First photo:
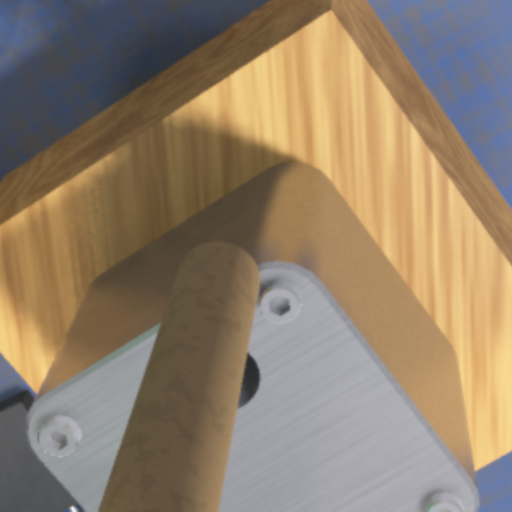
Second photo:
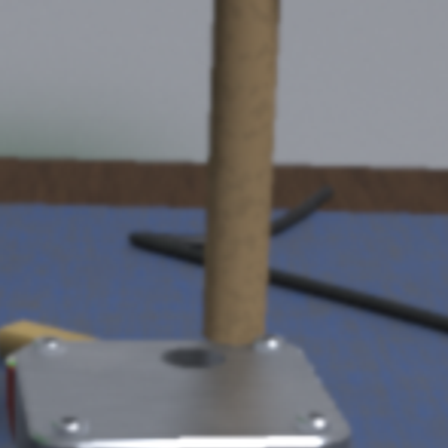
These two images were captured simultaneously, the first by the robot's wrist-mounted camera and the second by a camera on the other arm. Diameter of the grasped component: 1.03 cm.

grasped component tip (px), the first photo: (219, 278)
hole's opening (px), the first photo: (219, 376)
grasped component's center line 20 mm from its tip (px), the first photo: (195, 371)
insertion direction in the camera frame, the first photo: [0.00, -0.27, 0.96]
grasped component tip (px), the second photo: (233, 335)
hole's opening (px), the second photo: (192, 358)
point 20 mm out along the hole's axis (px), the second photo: (196, 232)
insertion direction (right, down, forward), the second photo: [-0.03, 0.92, 0.39]
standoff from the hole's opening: 0.000 m
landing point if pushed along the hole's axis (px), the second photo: (233, 336)
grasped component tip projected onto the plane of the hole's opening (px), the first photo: (219, 278)
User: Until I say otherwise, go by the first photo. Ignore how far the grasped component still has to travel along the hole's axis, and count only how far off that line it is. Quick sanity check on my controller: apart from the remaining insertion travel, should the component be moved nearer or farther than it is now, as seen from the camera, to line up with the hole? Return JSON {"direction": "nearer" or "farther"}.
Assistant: {"direction": "farther"}
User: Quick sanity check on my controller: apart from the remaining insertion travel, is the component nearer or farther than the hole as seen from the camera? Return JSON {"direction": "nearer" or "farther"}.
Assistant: {"direction": "nearer"}
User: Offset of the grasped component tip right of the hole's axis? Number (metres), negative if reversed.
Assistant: -0.003
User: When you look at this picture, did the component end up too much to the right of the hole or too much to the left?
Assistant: left
